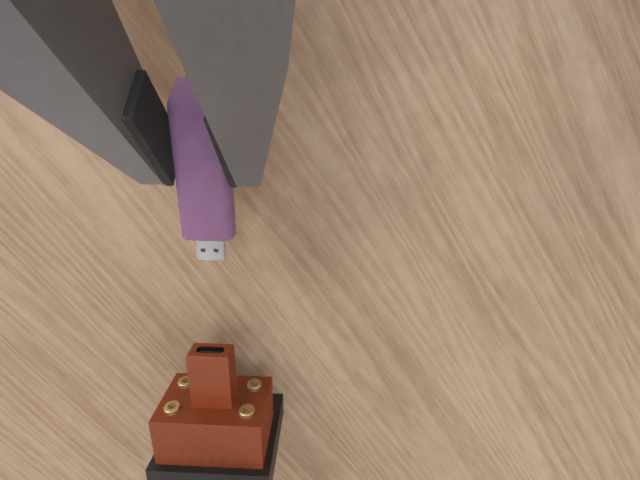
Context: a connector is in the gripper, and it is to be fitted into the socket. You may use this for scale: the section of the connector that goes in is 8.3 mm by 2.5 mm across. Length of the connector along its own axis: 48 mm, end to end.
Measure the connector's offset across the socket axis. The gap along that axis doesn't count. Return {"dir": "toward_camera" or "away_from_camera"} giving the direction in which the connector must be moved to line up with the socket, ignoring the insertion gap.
{"dir": "away_from_camera"}
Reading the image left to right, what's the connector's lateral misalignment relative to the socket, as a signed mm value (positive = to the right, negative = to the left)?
+3 mm
